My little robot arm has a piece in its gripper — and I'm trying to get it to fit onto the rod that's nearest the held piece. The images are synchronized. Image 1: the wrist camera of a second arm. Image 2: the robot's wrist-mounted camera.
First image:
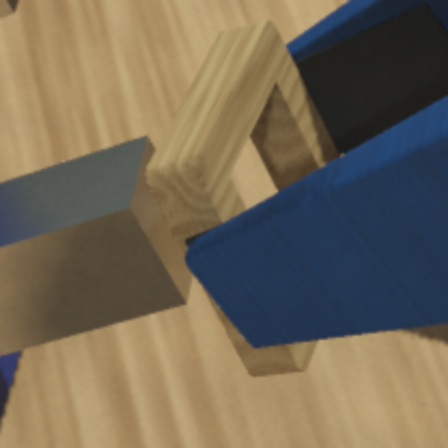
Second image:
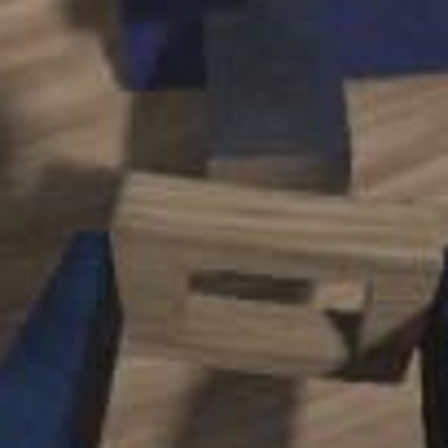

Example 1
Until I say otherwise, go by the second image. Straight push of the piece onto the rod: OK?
No. Tilt the piece's rear end 11 degrees to the right, pivoting on its leading end. Twist it 2 degrees anticlockwise, as seen from its rear end. Then slide it straight on.
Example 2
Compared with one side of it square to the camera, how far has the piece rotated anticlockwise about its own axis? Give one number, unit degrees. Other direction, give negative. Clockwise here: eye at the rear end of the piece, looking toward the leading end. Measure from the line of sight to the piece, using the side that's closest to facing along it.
2
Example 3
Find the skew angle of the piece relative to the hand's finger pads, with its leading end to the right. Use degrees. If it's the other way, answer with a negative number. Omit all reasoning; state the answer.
5
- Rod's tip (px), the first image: (167, 218)
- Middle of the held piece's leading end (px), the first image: (236, 200)
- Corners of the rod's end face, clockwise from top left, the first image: (147, 134), (202, 228), (187, 304), (129, 207)
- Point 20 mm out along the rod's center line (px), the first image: (304, 177)
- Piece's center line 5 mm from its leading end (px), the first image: (269, 195)
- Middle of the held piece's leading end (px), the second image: (277, 264)
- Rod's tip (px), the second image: (280, 195)
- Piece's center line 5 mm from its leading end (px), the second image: (272, 299)
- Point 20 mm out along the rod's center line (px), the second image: (290, 333)
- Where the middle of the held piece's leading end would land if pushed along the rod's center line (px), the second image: (273, 195)
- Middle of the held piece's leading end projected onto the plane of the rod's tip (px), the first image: (166, 221)
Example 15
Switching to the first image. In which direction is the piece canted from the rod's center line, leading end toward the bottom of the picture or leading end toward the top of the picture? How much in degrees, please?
Up, 6 degrees
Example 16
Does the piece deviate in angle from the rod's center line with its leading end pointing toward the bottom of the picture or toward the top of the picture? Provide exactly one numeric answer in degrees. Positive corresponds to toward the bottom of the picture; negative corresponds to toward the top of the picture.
-6
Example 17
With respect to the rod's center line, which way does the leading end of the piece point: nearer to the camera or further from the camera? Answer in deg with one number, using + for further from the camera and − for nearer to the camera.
8
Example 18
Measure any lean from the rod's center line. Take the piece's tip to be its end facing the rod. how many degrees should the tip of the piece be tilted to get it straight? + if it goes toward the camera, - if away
+8°
